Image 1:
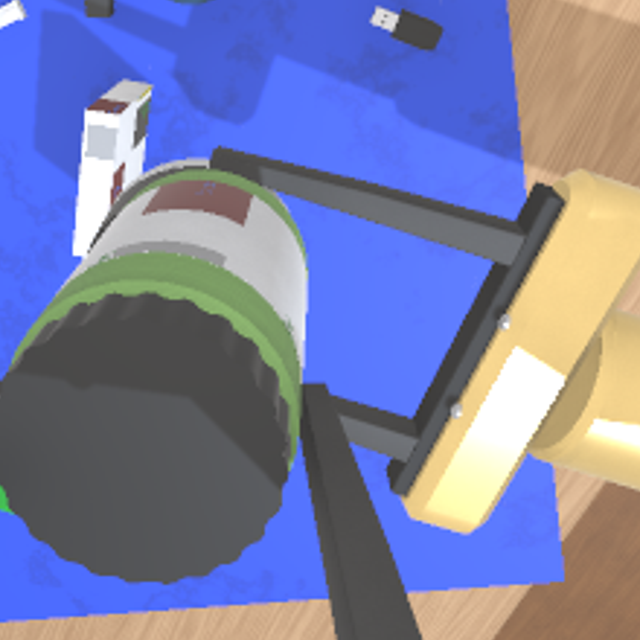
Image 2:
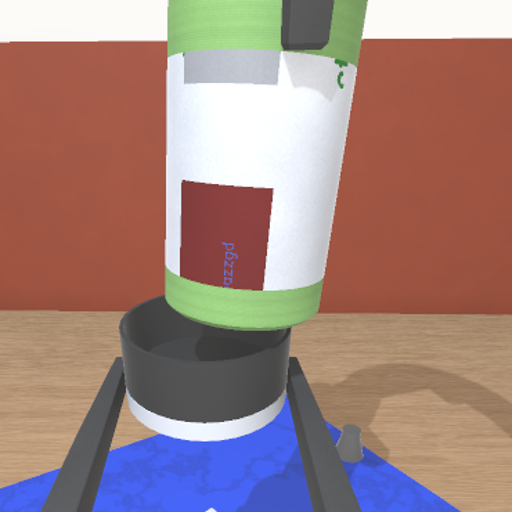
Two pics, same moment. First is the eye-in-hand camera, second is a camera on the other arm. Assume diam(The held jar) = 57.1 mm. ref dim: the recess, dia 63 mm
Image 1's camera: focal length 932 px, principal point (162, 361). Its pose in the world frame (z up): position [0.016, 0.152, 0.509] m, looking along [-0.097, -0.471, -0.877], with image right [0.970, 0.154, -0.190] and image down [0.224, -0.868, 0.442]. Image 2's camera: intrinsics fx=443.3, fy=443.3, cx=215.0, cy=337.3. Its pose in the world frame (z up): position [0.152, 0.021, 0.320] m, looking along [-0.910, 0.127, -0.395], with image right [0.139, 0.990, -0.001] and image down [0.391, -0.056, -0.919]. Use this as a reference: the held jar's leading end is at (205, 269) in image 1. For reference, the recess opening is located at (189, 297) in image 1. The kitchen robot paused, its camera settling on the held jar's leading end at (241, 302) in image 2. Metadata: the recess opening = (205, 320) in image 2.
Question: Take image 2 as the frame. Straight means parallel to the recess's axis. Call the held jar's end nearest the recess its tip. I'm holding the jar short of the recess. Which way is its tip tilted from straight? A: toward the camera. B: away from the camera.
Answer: A
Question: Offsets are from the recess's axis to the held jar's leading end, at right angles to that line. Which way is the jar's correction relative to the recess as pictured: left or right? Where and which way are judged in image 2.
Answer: Left
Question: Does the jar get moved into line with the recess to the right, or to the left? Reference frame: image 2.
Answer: left
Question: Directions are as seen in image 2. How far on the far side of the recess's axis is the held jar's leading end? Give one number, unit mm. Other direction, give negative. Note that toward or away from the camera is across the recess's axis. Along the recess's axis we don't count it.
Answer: -1.1
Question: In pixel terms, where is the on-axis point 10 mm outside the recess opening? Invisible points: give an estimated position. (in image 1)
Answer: (185, 311)
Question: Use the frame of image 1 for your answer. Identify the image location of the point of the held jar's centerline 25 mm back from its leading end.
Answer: (194, 299)
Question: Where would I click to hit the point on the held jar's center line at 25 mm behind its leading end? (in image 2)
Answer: (246, 236)
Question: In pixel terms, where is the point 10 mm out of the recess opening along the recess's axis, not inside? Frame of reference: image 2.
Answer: (205, 296)
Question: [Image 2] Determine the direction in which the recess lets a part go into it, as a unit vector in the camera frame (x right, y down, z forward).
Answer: [0.00, 0.89, 0.46]
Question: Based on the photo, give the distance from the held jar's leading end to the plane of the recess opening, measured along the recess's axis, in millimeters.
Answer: 8.0
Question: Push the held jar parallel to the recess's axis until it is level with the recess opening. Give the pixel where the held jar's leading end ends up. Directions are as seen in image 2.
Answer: (240, 321)
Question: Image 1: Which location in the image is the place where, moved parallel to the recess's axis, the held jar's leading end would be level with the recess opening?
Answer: (207, 258)
